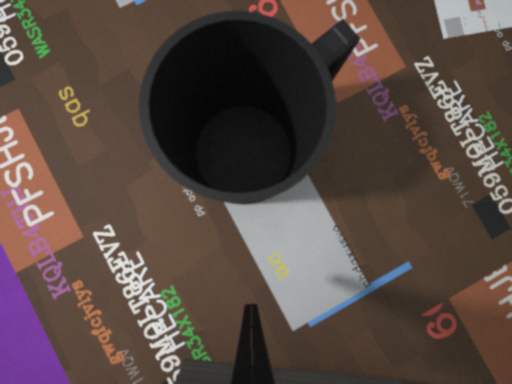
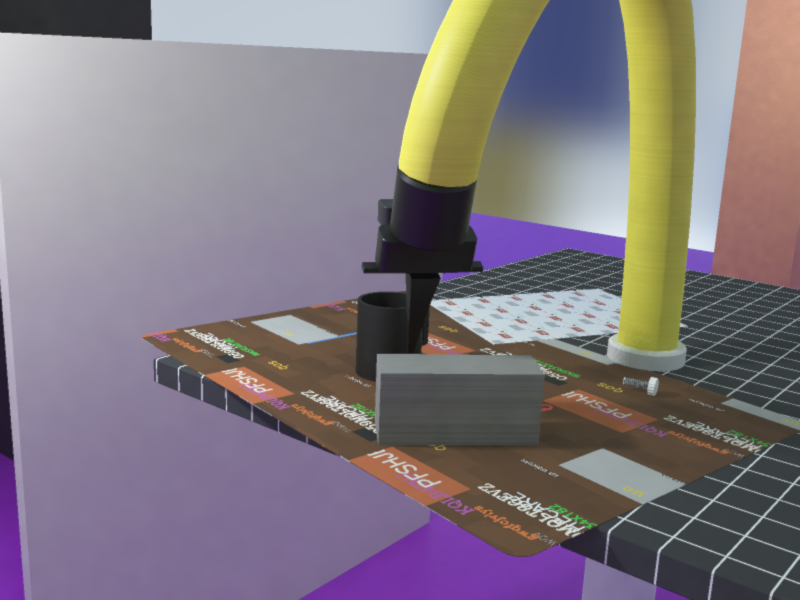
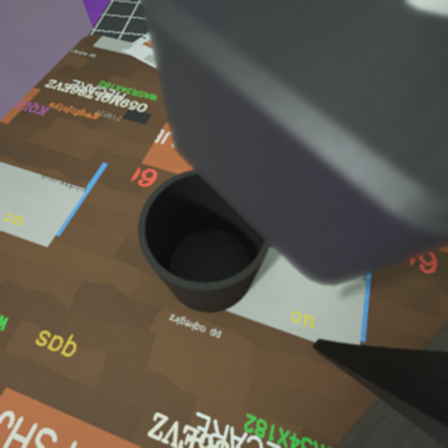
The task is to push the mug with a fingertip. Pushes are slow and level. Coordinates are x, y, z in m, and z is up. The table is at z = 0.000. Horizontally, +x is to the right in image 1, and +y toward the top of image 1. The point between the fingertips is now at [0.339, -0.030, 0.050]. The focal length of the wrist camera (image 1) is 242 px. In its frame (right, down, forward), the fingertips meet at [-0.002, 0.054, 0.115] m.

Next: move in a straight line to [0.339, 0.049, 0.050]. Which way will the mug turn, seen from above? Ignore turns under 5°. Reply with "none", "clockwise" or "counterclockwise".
none

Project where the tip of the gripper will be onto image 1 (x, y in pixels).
[252, 142]
